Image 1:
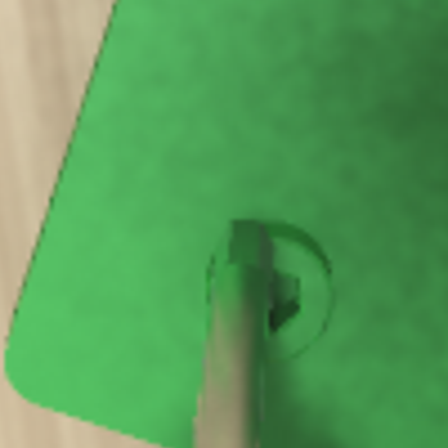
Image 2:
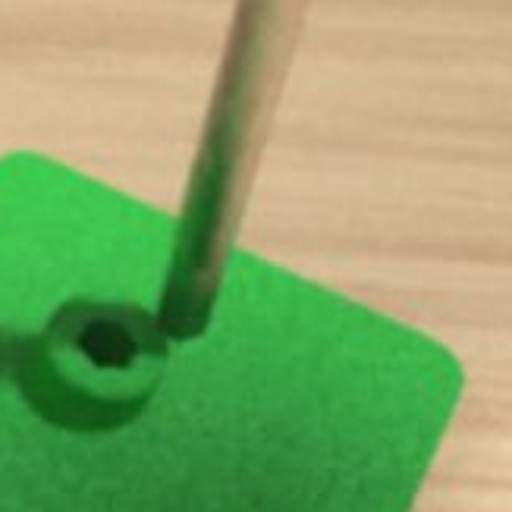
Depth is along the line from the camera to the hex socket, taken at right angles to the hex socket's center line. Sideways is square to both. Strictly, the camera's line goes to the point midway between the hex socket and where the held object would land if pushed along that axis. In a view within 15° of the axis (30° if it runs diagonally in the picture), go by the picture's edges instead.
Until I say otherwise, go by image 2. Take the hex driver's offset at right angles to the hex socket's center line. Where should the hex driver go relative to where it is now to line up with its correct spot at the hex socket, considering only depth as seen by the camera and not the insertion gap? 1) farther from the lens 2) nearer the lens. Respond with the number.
2
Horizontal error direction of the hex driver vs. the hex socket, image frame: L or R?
R
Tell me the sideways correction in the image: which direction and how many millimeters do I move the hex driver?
Left, 4.2 mm
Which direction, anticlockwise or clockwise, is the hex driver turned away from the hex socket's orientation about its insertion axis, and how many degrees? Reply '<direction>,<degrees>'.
anticlockwise,18
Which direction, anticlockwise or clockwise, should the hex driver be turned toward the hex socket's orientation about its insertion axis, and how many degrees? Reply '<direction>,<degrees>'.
clockwise,18
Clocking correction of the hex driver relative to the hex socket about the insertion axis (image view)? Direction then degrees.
CW 18 deg
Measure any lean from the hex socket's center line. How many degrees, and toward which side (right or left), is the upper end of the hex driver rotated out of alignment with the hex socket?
8° to the left
